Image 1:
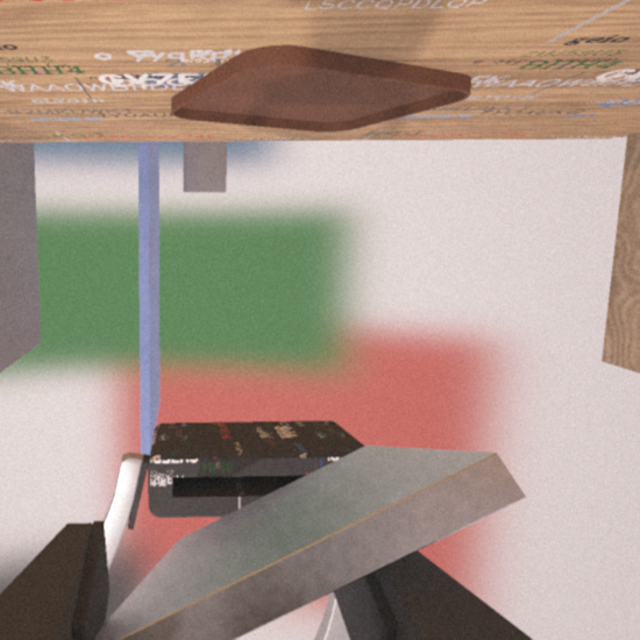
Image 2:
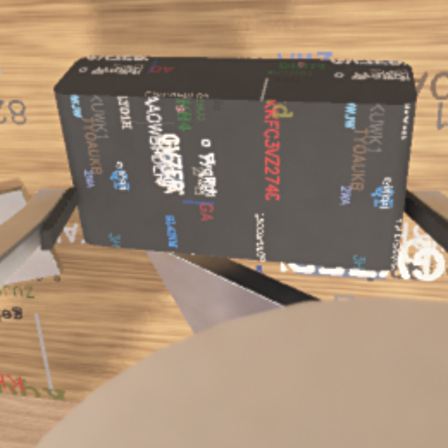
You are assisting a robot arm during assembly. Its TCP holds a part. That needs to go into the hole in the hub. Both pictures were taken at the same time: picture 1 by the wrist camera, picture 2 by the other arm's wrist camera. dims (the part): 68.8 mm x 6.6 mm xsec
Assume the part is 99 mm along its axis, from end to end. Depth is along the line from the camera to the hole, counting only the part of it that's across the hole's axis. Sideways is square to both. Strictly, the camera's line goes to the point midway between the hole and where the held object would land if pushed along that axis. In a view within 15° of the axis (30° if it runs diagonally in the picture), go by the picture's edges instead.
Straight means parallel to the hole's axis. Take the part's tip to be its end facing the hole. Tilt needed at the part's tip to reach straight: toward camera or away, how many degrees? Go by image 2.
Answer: Away, 14°

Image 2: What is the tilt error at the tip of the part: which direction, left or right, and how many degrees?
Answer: Left, 12°
